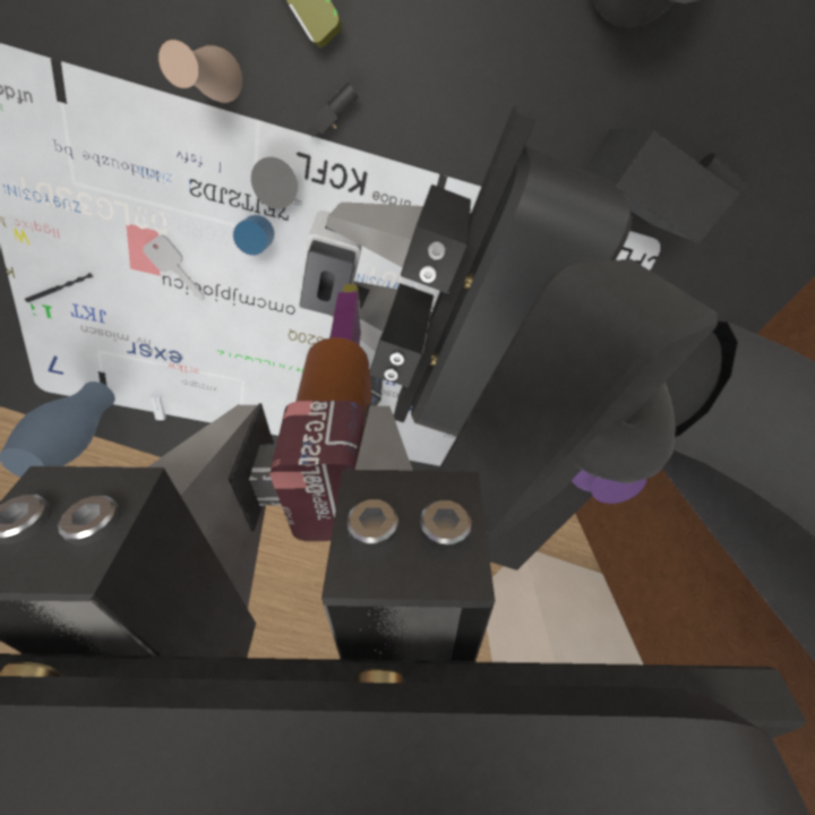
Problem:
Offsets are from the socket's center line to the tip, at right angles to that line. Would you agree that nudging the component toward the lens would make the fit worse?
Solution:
Yes
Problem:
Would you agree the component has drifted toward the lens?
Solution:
Yes
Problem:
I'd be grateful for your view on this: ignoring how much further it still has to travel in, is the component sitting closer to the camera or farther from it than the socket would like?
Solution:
closer
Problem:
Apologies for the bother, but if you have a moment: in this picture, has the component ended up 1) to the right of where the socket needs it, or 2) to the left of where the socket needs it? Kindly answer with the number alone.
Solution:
1
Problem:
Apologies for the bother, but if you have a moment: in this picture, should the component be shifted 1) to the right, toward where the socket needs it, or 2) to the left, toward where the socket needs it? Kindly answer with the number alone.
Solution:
2
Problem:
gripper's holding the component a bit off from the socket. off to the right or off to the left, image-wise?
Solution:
to the right
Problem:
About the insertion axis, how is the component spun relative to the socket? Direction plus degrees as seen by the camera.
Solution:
CCW 17.4°
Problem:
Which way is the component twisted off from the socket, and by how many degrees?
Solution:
Counterclockwise, 17.4°
